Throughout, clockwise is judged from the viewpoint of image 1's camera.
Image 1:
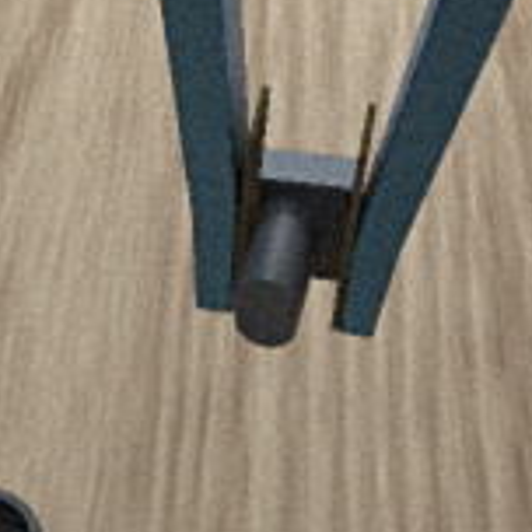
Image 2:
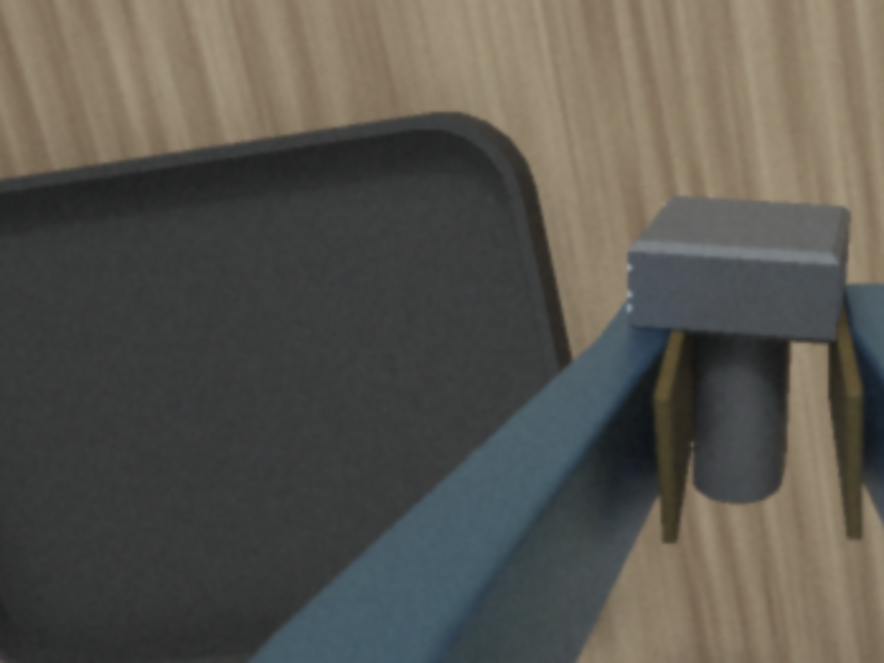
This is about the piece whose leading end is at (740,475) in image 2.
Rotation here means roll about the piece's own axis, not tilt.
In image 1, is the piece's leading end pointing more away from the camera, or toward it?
toward
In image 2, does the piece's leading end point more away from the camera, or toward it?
away
